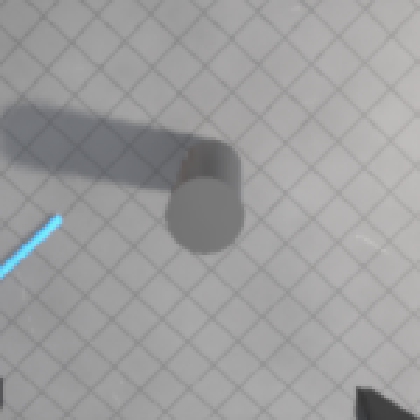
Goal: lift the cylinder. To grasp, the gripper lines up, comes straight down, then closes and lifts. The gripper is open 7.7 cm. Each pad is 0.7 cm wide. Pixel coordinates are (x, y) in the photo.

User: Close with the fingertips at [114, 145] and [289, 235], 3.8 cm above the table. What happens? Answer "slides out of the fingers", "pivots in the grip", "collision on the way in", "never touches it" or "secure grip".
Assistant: secure grip
